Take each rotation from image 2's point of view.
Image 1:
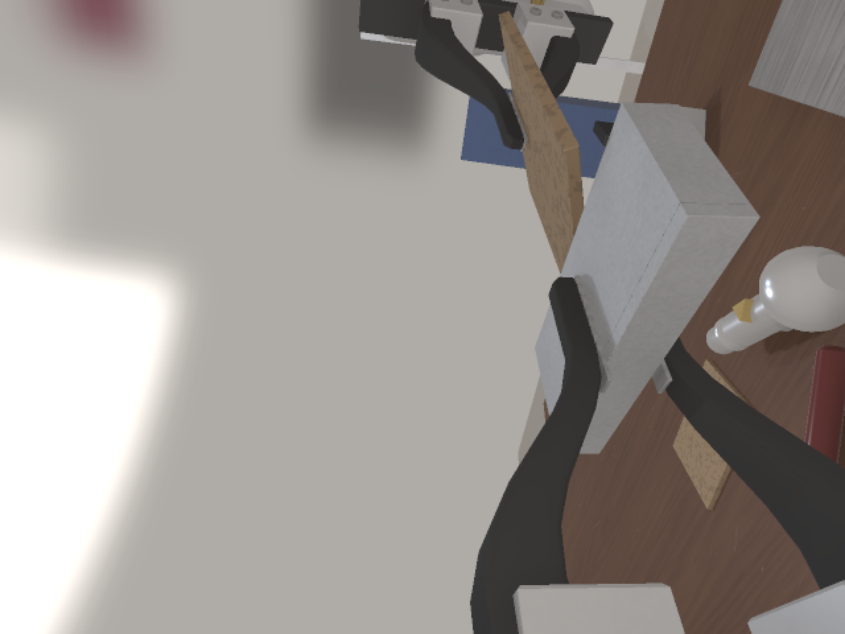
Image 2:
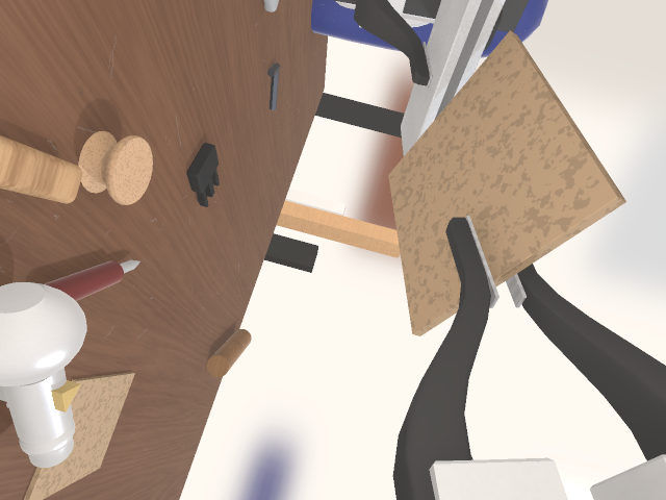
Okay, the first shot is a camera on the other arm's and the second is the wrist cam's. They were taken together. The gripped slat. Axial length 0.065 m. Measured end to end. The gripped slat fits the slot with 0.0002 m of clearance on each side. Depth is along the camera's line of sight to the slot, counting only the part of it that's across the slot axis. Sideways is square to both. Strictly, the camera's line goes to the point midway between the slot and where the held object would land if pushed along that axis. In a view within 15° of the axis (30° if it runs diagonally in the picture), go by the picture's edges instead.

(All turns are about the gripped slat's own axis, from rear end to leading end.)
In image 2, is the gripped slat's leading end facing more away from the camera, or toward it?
Away
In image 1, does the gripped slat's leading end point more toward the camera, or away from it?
Toward
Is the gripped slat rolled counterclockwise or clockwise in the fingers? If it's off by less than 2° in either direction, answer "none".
Clockwise
